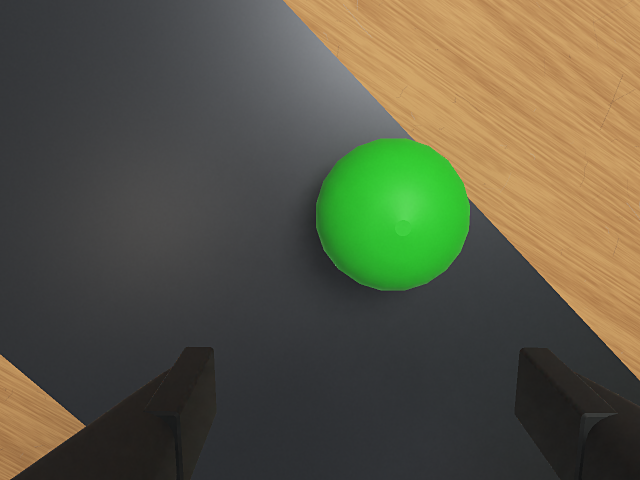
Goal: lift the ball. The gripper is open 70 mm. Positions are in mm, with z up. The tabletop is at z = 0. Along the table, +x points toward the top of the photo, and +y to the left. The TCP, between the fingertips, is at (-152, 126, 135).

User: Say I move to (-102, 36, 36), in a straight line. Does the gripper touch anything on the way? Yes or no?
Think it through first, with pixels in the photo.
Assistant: Path of the gripper's tip: (365, 381) to (567, 154)
Height above the table: 135 mm to 36 mm
After 104 mm, a finger hits the ball at (417, 215).
Answer: Yes

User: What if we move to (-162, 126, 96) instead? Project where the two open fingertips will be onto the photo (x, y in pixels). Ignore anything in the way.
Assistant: (243, 351) and (466, 352)

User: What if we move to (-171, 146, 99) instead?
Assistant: (178, 382) and (402, 383)

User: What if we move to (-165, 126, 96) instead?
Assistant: (243, 359) and (465, 359)

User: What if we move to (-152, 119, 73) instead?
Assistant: (271, 298) and (468, 298)
